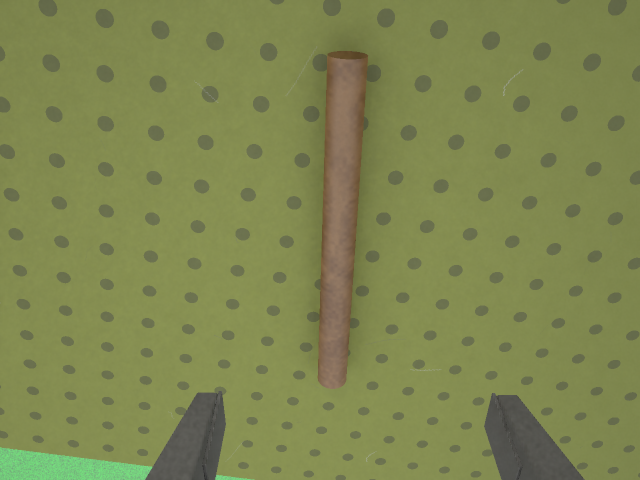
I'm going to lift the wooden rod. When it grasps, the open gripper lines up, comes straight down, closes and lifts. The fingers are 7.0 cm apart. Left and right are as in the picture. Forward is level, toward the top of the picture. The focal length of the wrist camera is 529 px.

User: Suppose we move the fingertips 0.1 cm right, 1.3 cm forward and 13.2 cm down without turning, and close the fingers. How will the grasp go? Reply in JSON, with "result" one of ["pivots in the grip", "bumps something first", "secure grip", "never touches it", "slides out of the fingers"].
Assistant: {"result": "secure grip"}
